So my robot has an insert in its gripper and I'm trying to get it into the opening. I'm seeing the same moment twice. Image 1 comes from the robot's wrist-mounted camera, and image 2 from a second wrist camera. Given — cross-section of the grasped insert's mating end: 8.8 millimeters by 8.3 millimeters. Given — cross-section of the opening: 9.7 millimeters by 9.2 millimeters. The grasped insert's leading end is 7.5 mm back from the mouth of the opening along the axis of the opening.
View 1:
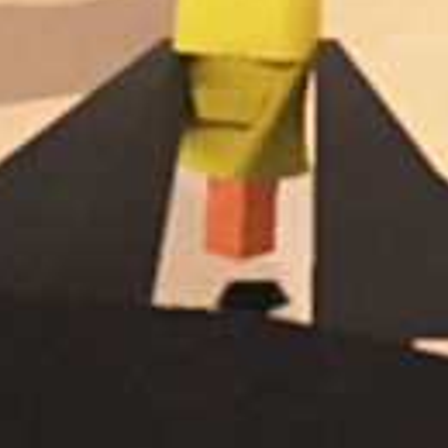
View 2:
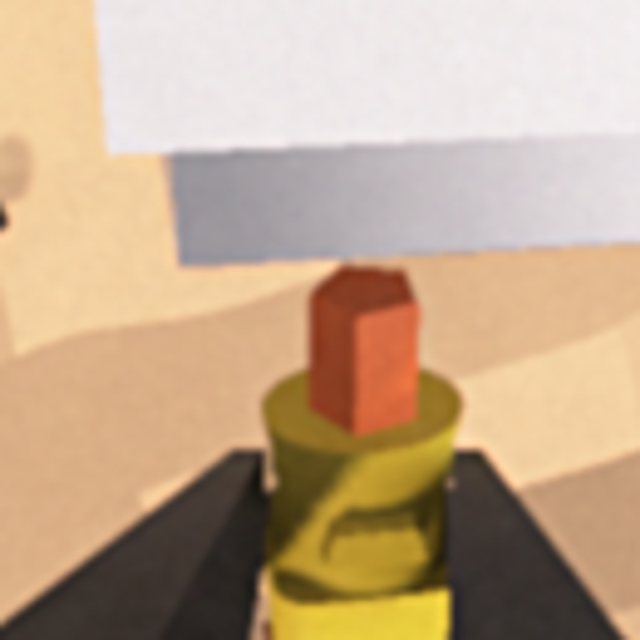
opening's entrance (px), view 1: [253, 297]
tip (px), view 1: [239, 248]
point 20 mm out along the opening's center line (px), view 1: [252, 153]
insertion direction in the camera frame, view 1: [-0.02, 0.95, 0.30]
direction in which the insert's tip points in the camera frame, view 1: [-0.06, 0.99, 0.14]
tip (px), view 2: [366, 288]
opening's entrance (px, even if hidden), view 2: [344, 189]
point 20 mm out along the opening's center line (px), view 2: [348, 427]
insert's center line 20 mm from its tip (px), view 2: [360, 493]
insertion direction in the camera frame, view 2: [0.02, -0.90, -0.43]
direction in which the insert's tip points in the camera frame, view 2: [0.06, -0.82, -0.57]
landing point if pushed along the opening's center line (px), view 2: [365, 194]
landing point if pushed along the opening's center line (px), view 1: [239, 301]
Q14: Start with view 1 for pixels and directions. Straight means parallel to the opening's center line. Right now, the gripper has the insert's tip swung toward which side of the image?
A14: Left
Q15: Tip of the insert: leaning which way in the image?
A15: Left
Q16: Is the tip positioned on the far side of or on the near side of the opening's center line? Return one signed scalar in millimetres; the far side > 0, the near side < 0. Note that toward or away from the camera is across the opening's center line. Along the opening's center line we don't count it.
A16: -1.0
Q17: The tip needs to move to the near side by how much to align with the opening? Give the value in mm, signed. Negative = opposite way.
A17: -1.0
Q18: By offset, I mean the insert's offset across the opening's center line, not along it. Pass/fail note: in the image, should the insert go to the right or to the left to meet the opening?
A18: To the right
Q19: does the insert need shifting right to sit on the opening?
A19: yes
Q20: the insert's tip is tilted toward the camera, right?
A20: yes
